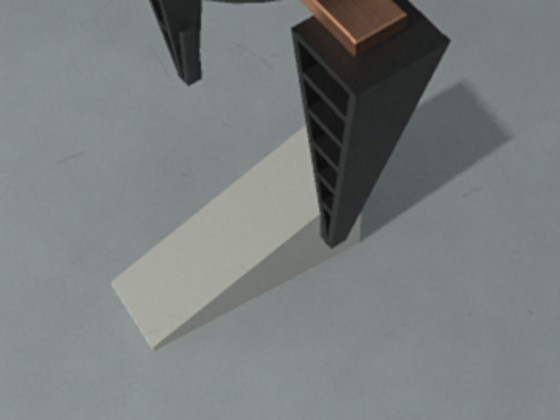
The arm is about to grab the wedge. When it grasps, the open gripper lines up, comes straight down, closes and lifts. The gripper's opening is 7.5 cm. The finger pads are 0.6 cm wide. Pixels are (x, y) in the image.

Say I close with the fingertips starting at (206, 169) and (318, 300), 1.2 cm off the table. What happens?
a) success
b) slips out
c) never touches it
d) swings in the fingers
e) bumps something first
a
